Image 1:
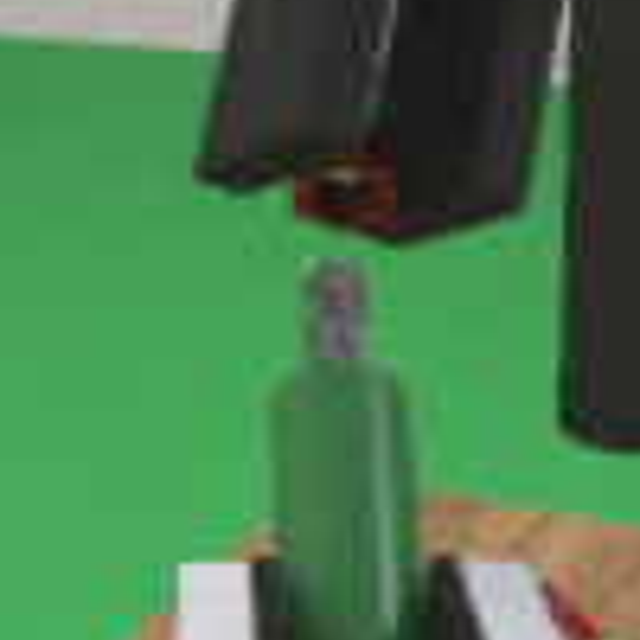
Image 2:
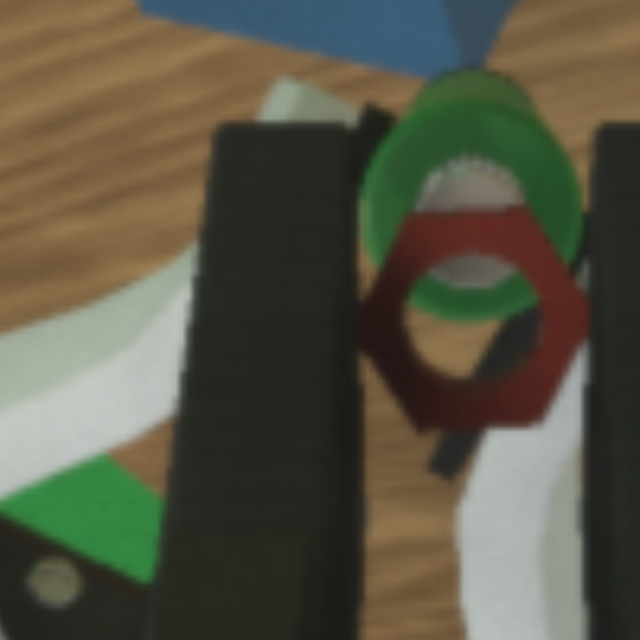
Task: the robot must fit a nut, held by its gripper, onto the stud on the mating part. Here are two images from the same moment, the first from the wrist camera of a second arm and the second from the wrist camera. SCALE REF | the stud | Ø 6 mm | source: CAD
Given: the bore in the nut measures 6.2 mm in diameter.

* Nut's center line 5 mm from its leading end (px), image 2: (473, 323)
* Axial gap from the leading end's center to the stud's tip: 7 mm

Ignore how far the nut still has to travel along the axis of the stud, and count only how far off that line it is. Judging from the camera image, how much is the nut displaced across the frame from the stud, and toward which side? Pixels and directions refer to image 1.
2 mm toward the right

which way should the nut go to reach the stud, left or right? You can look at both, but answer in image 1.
left
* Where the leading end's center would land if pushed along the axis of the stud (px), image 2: (473, 297)
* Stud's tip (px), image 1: (332, 280)

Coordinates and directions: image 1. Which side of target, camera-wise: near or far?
Near.

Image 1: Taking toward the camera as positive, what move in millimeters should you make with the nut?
-3 mm
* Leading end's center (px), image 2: (473, 312)
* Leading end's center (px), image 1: (346, 197)
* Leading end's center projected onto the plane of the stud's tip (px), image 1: (351, 259)
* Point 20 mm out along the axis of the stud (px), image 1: (322, 121)
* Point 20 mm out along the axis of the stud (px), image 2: (471, 263)
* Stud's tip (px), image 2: (471, 230)
